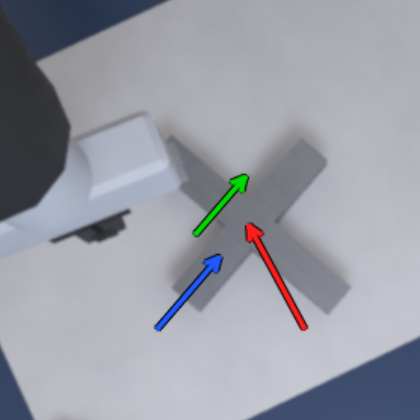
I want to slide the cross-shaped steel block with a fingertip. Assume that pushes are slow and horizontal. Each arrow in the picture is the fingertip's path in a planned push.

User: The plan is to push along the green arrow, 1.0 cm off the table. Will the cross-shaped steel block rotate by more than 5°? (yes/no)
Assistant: yes
